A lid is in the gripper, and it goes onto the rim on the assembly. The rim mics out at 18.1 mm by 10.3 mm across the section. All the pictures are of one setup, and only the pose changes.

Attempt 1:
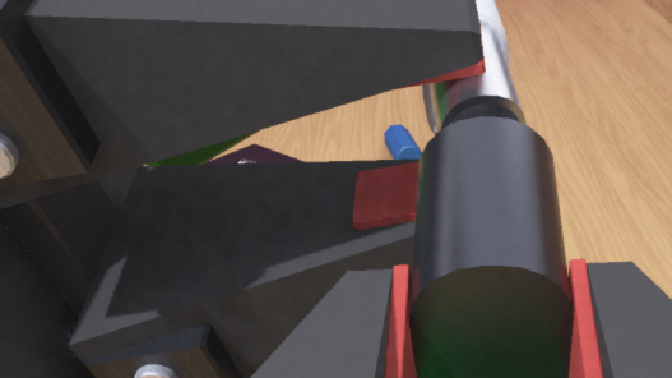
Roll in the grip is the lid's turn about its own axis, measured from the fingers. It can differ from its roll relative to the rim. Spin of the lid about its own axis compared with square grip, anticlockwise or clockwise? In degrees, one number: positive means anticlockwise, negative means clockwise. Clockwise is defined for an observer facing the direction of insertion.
0
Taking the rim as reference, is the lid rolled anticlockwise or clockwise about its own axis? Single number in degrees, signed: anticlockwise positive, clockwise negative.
-2
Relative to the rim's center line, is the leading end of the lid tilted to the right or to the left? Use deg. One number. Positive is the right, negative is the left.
+7
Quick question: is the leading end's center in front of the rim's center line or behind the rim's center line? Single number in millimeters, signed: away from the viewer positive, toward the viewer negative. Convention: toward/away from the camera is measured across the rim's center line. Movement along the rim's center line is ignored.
-3.1
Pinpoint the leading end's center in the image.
[487, 205]
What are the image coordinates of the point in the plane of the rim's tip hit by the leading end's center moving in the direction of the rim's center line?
[472, 144]

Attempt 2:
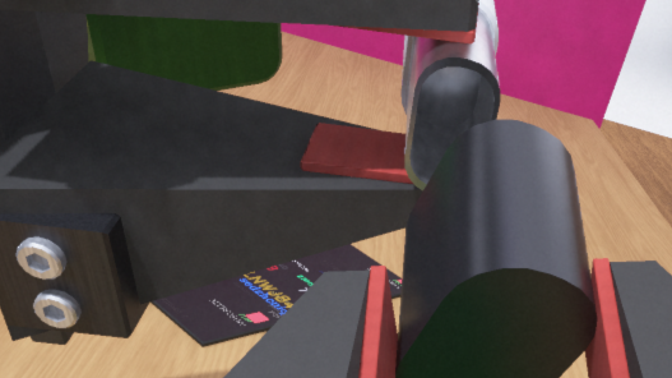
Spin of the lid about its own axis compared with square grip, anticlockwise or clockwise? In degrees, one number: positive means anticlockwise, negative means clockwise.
-30
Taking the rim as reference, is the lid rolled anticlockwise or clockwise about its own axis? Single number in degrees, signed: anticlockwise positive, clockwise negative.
-16
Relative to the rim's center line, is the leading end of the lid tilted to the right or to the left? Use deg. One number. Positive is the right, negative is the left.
+2
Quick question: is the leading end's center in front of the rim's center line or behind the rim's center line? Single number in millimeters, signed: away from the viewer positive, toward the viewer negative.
+1.5
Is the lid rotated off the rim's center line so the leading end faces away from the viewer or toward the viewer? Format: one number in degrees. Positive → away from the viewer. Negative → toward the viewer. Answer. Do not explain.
-6
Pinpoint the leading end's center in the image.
[487, 205]
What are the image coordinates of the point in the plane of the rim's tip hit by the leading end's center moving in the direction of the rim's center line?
[481, 140]

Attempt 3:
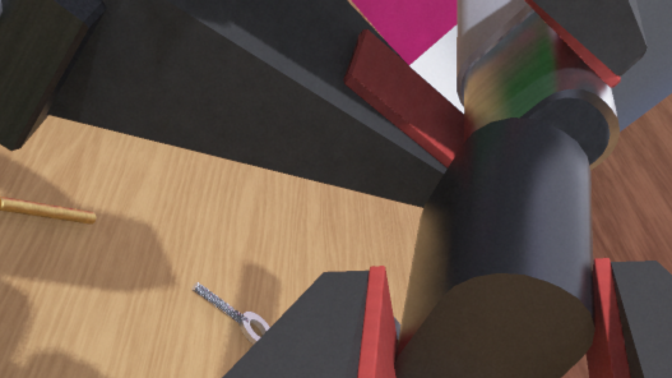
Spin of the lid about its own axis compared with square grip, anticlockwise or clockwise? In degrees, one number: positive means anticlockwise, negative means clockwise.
-30
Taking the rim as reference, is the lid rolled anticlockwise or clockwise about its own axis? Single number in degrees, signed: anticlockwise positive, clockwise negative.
+20
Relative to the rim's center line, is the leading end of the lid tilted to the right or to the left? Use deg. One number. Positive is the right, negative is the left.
+5
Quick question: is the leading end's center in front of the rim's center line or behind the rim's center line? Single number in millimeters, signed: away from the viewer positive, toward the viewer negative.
+3.3
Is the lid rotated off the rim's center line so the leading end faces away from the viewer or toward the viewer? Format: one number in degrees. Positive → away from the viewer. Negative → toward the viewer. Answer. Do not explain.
-1
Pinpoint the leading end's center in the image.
[502, 201]
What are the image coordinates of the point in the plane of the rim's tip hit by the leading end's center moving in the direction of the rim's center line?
[501, 186]

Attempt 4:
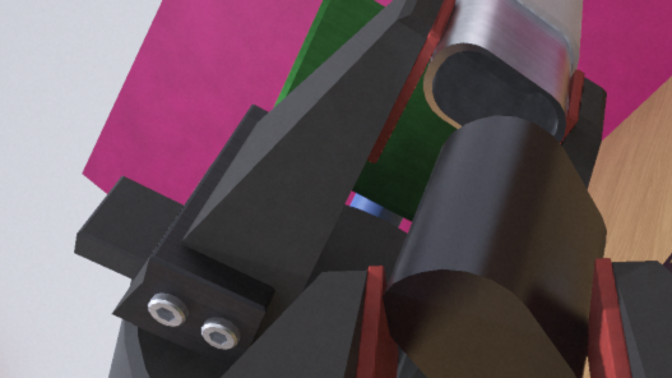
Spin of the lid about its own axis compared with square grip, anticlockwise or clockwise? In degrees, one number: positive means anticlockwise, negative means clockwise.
+29
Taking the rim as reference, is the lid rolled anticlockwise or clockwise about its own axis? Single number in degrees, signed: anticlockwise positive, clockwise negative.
-27
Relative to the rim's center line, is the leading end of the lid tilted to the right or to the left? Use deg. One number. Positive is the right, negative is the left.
+4
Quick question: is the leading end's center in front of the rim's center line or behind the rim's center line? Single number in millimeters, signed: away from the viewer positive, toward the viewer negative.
+2.7
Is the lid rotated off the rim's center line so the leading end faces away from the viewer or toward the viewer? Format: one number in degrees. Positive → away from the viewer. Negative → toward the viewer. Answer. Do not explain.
-8
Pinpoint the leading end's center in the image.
[524, 202]
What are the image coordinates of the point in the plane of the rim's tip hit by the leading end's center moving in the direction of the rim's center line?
[534, 135]

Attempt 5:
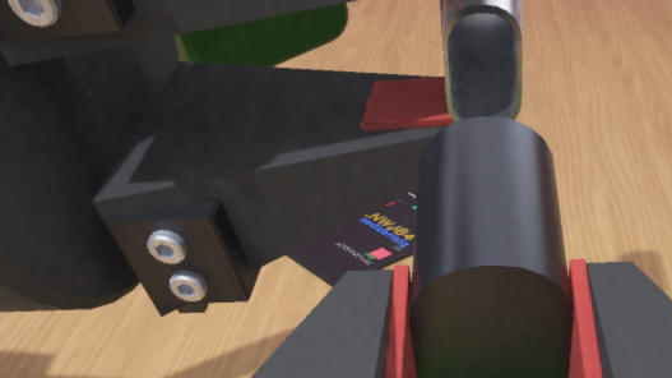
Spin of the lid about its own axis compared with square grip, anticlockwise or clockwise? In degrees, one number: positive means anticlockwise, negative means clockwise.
0
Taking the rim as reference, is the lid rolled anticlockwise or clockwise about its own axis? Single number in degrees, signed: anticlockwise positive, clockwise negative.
0
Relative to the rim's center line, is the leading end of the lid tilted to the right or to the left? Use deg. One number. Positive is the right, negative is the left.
0
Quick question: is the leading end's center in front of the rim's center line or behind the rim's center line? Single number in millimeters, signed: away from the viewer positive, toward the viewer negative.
0.0
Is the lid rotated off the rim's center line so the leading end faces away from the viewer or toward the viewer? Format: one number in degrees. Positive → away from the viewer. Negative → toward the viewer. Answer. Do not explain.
0
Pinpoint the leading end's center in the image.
[487, 205]
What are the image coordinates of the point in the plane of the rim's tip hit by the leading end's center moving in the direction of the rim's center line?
[483, 72]

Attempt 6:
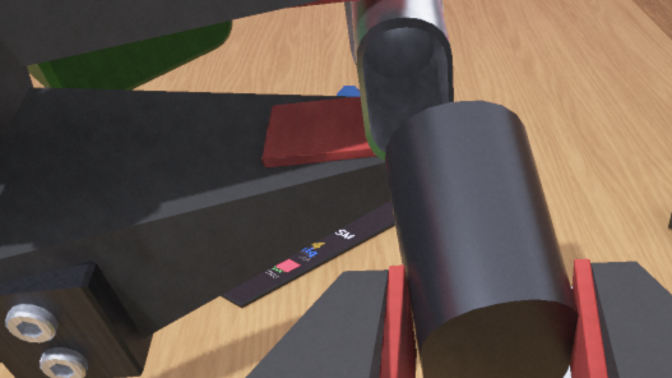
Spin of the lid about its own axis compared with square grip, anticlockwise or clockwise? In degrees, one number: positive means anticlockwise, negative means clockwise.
-2
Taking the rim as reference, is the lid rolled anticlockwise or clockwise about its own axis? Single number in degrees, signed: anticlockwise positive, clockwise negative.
+2
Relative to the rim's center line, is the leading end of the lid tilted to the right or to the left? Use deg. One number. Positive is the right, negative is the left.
-2
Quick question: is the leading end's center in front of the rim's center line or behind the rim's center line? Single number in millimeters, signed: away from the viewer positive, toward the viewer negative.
+3.1
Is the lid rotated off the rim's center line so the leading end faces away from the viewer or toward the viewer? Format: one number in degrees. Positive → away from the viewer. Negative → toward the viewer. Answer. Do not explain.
-14
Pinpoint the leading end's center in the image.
[456, 177]
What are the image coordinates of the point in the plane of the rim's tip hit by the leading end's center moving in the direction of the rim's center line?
[444, 116]

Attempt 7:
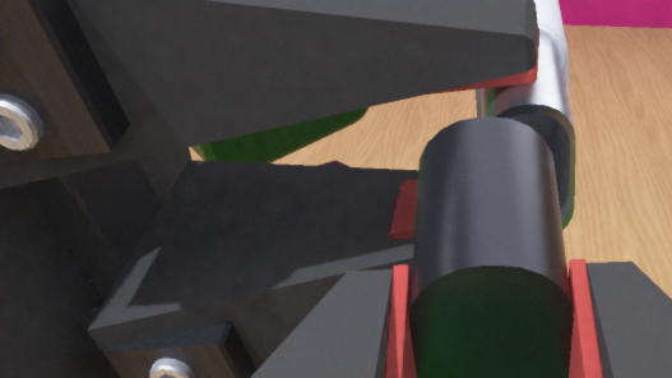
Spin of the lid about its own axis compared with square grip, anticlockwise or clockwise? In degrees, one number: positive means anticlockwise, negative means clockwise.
0
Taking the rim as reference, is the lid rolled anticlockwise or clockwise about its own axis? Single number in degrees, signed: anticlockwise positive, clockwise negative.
-2
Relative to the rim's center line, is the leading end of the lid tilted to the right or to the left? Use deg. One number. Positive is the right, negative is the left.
0
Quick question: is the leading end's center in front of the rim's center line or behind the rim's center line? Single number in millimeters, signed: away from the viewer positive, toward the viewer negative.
-0.5
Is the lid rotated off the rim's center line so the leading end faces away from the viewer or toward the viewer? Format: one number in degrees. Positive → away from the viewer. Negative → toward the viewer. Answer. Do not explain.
-3
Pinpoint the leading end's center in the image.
[487, 205]
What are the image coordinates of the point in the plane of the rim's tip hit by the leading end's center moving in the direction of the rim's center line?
[486, 177]

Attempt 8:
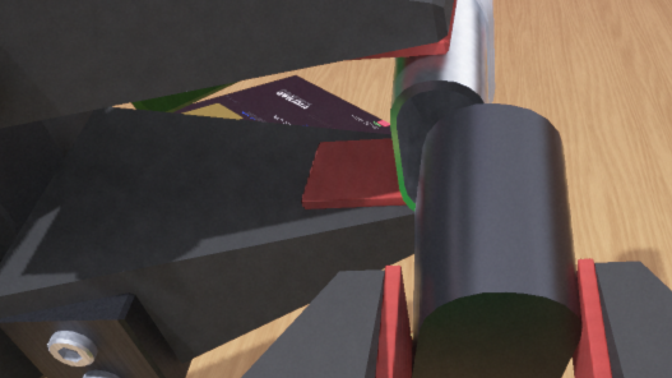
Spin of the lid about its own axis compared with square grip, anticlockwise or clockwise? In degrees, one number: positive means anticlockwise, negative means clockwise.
-10
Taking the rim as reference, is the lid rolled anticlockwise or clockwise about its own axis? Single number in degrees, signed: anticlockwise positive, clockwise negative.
-10
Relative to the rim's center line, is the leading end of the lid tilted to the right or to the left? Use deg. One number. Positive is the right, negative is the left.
-1
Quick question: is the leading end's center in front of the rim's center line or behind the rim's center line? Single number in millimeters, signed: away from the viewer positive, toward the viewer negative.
+1.2
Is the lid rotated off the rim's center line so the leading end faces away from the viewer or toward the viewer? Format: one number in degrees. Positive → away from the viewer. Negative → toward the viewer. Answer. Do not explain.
-8
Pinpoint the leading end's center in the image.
[486, 183]
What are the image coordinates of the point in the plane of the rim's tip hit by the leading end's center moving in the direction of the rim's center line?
[485, 165]
